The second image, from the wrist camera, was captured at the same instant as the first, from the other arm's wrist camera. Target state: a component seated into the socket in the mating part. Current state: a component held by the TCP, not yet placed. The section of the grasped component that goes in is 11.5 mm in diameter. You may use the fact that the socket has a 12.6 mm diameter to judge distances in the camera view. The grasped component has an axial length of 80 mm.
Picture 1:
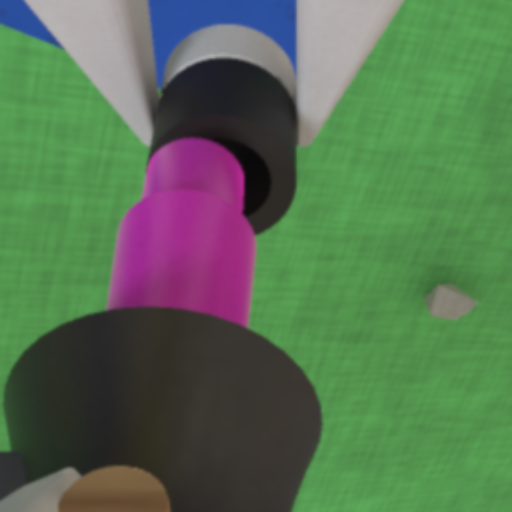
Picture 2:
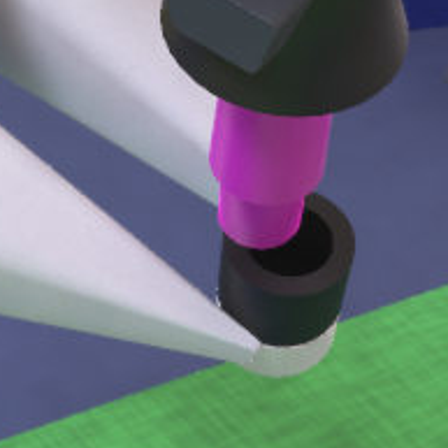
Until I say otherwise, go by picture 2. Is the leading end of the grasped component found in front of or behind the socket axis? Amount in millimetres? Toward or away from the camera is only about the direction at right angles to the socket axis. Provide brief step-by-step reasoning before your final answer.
Picture 2: leading end at (259, 216), socket at (289, 239)
Picture 1: leading end at (195, 178), socket at (221, 181)
Let g be the gap along the axis, d the offset away from picture 2's camera, and s the offset to the right in picture 2
s ≈ -4.7 mm
In picture 2 it looks 2.5 mm out along the axis: 0.57 g + 0.82 d + 0.02 s = 2.5
In picture 1 it looks -0.1 mm out along the axis: 0.57 g - 0.47 d + 0.67 s = -0.1
Solving: g = 5.1 mm, d = -0.4 mm
Final answer: 0.4 mm in front
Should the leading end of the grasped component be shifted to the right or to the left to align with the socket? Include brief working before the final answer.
Leading end at (259, 216), socket at (289, 239)
Gap along the axis ≈ 5.1 mm
Pushed straight in, it lands at (256, 237)
Its miss has a component of 33.5 px to the left
Scale that way ≈ 7.08 px/mm
Offset = 33.5 / 7.08 = 4.7 mm
Final answer: right
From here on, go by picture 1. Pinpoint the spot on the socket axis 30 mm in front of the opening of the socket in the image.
(205, 349)
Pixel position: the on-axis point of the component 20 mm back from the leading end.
(181, 288)
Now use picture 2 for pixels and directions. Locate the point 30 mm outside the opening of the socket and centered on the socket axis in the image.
(313, 103)
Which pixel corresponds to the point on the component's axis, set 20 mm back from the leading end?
(272, 124)
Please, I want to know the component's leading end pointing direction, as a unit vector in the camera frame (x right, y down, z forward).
[-0.18, 0.59, 0.79]
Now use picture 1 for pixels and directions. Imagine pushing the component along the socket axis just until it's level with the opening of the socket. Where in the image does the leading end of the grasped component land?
(198, 154)
